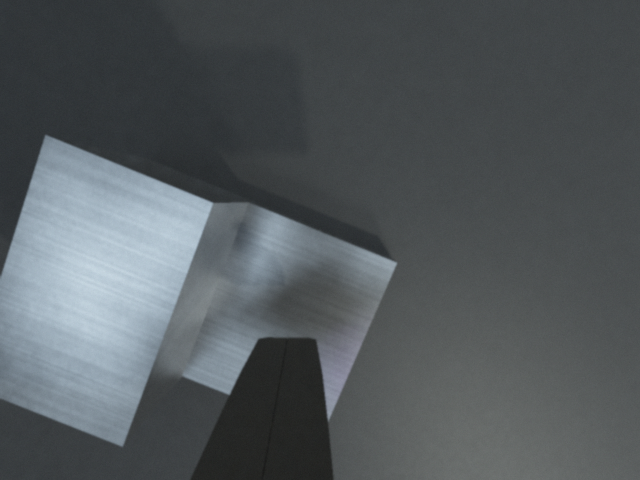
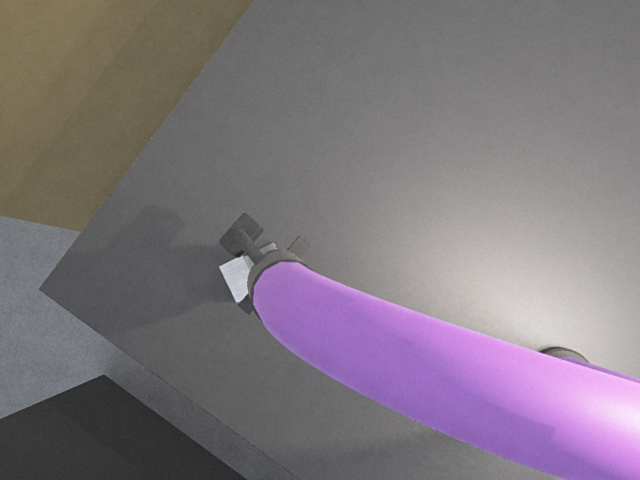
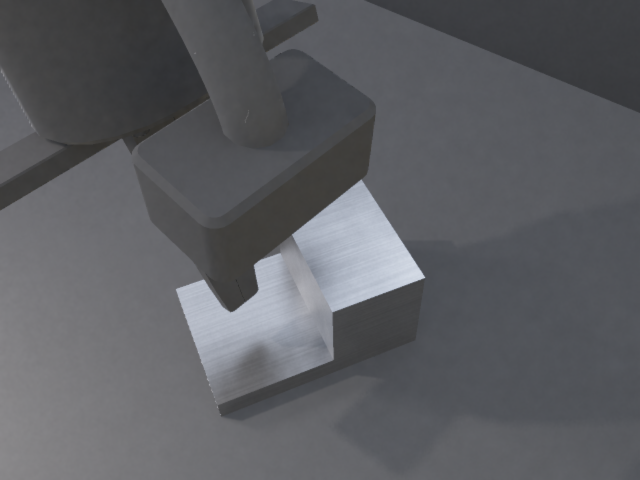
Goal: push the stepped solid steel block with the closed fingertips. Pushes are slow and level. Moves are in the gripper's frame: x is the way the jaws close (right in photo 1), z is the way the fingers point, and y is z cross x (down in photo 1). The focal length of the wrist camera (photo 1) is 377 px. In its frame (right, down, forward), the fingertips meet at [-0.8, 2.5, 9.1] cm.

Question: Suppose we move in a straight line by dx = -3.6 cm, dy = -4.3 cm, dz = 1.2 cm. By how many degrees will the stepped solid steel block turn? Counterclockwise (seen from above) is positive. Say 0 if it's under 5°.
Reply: 37

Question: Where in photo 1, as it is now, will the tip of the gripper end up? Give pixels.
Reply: [133, 157]

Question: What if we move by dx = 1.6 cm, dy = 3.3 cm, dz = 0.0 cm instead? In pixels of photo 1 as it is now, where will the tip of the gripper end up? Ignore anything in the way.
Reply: [351, 445]
